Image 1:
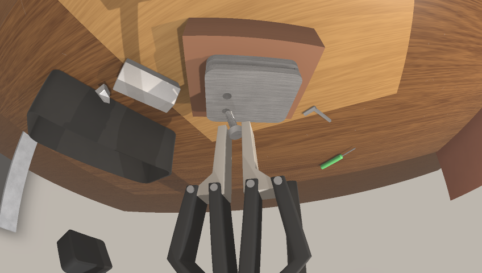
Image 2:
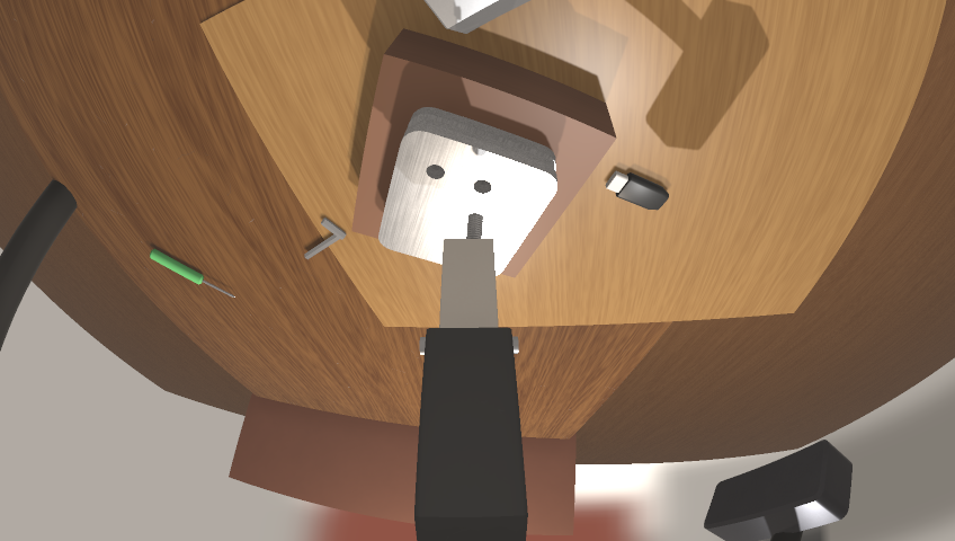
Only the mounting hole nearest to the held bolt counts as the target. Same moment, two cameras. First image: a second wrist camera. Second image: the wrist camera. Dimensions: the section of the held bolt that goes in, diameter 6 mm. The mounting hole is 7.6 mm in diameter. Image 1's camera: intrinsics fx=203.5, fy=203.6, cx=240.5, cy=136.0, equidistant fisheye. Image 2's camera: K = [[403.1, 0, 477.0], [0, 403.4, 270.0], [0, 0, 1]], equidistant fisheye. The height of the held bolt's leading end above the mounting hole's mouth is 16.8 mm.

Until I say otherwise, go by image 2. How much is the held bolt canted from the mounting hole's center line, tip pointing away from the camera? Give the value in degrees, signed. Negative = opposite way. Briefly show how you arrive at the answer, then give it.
If it were straight, the held bolt would be seen about 46° from end-on
It's seen about 62° from end-on
Its tail end leans 62 - 46 = 16° further from the camera, so its tip points nearer to the camera
So: -16
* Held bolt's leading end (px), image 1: x=228, y=113
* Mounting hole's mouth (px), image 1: x=227, y=96
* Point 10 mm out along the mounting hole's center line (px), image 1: x=227, y=105
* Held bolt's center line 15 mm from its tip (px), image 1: x=234, y=127
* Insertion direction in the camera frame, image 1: [-0.04, -0.86, 0.51]
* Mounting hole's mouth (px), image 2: x=482, y=186
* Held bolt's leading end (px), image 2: x=475, y=216
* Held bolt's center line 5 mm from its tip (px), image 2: x=474, y=228
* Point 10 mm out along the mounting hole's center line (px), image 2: x=480, y=203
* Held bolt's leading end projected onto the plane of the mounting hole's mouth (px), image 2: x=479, y=187
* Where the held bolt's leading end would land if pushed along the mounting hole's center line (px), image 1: x=228, y=97
